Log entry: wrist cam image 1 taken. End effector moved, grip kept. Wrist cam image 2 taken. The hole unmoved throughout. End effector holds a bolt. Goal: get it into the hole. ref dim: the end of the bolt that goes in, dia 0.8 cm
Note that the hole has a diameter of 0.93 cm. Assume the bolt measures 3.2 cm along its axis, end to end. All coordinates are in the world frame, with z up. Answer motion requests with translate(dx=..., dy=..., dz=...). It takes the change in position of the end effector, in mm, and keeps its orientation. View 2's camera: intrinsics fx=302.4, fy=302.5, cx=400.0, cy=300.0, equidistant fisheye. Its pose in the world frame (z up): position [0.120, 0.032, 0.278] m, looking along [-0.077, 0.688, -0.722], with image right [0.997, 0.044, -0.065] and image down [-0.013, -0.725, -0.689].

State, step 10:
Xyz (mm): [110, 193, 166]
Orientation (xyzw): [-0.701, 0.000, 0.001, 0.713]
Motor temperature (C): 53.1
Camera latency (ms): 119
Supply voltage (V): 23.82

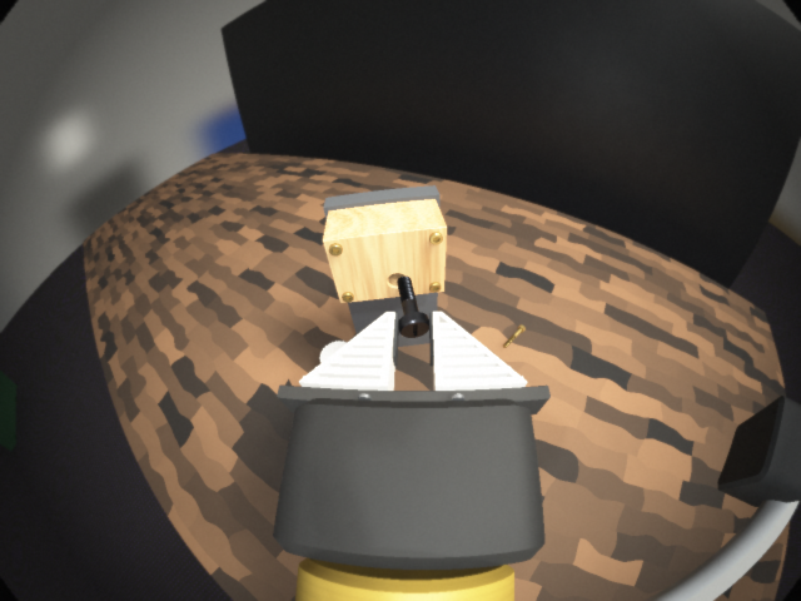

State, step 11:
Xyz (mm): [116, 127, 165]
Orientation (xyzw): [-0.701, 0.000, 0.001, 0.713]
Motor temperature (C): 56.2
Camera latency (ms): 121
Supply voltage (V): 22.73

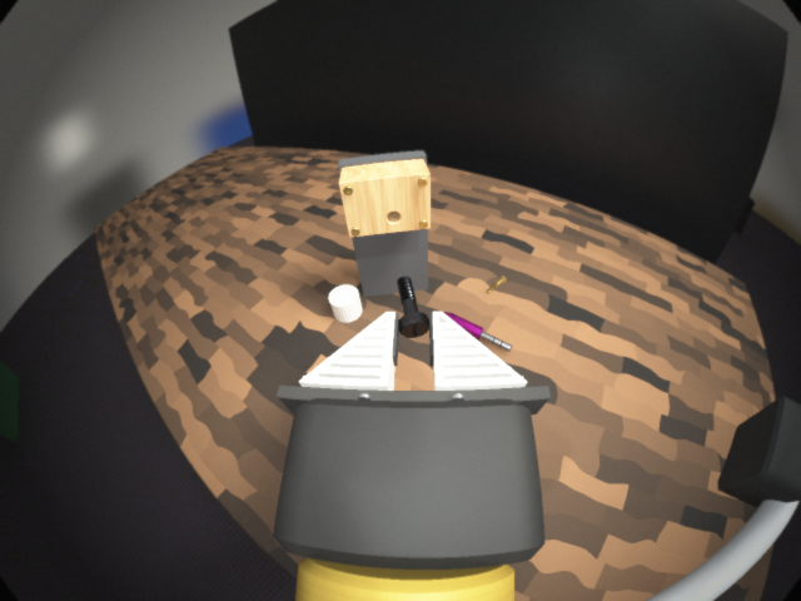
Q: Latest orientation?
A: [-0.701, 0.000, 0.001, 0.713]

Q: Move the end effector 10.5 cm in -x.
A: translate(dx=-105, dy=0, dz=0)

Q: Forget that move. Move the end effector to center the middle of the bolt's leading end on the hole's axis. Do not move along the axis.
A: translate(dx=0, dy=0, dz=0)
